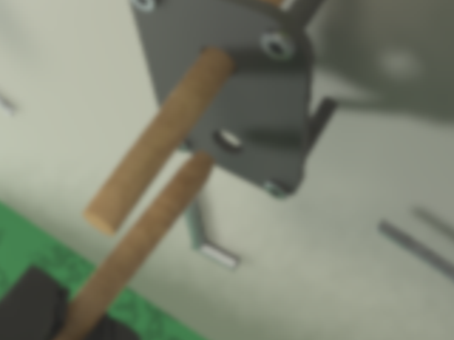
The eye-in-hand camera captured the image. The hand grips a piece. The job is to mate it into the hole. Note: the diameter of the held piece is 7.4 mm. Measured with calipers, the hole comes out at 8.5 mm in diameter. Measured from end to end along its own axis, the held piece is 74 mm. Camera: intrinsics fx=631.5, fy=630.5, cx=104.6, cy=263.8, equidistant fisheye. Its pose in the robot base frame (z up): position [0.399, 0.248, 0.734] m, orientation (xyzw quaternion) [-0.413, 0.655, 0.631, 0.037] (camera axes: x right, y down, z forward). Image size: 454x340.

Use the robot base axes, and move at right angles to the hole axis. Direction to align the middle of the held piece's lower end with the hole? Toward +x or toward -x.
-x

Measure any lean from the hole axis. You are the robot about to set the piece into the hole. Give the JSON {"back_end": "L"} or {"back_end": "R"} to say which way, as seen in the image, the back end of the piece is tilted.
{"back_end": "L"}

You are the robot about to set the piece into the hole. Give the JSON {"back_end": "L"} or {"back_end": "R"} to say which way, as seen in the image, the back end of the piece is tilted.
{"back_end": "L"}
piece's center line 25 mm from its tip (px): [144, 236]

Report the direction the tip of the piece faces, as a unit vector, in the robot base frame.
[-0.06, 0.00, -1.00]
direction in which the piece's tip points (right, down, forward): [0.61, -0.76, 0.23]

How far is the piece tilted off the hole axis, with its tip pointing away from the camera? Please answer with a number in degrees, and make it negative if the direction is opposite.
2
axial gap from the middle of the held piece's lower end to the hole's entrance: 7.8 mm

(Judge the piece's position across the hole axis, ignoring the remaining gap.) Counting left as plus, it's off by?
2.1 mm

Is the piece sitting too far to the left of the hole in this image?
Yes

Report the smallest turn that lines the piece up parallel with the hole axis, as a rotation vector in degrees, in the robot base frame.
[0, -4, 0]
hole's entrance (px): [227, 143]
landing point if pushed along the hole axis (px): [223, 134]
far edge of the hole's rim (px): [223, 149]
